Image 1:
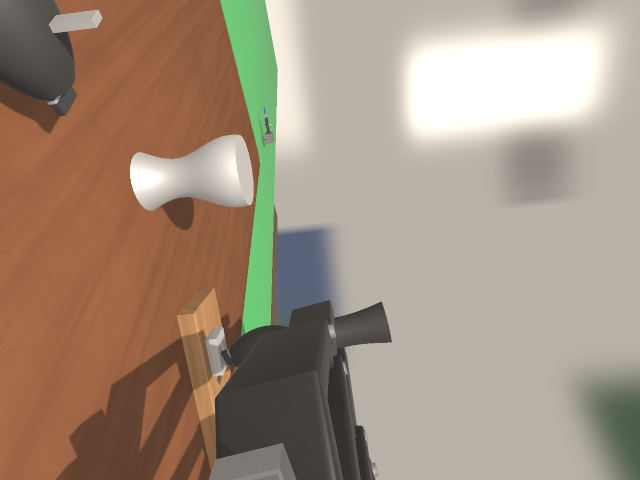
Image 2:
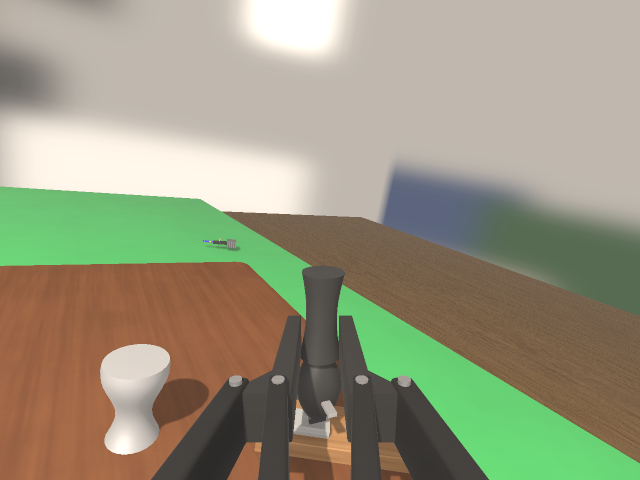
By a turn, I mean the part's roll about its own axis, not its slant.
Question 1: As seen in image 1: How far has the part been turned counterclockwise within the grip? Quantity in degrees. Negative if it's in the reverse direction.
21
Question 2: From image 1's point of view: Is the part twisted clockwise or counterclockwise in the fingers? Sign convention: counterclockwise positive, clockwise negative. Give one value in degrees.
21
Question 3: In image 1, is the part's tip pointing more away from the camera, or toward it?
Away
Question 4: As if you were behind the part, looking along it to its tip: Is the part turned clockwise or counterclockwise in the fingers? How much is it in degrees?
Counterclockwise, 21°
